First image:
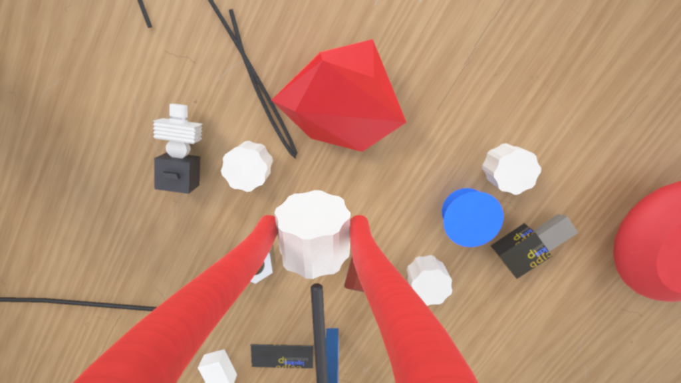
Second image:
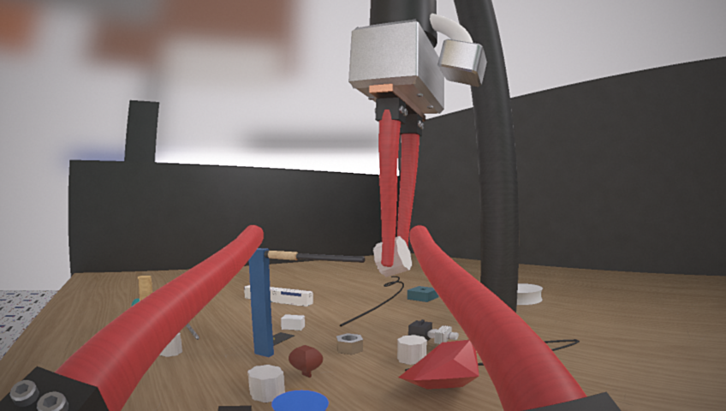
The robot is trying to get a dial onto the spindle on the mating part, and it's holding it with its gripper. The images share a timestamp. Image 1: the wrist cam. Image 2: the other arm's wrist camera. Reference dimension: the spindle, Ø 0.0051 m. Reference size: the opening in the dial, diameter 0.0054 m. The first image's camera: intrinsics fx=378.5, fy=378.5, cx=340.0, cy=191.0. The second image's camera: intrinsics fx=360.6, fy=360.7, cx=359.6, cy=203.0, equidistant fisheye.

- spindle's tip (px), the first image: (316, 285)
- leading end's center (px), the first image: (314, 252)
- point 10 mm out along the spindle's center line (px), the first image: (315, 263)
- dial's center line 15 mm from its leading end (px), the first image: (313, 224)
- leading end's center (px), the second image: (381, 260)
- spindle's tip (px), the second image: (364, 259)
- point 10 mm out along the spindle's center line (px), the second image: (375, 260)
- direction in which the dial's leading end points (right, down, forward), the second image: [-0.86, 0.35, 0.38]
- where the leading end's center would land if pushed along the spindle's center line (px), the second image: (364, 259)
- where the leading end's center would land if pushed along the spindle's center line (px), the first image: (316, 285)

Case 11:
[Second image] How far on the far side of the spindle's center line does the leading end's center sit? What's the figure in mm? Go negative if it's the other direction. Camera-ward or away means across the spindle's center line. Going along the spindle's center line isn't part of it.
0.0

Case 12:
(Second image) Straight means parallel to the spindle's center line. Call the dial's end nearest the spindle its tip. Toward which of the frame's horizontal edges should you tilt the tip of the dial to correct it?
Toward the top edge

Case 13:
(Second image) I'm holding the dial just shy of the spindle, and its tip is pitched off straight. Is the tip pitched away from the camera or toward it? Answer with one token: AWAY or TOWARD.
AWAY
